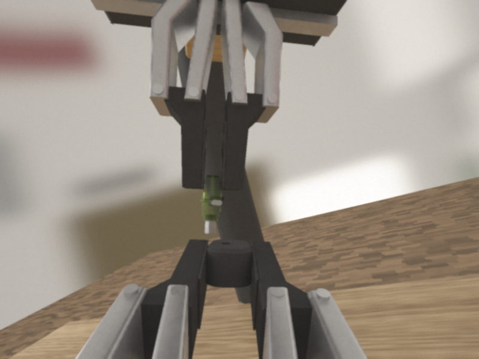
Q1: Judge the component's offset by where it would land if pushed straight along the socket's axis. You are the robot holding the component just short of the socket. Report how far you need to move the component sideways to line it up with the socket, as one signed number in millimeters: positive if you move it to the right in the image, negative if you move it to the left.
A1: +7.8 mm
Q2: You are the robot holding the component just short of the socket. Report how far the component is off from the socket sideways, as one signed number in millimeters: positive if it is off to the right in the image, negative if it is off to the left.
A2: -7.8 mm
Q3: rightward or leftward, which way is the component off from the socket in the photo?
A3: leftward
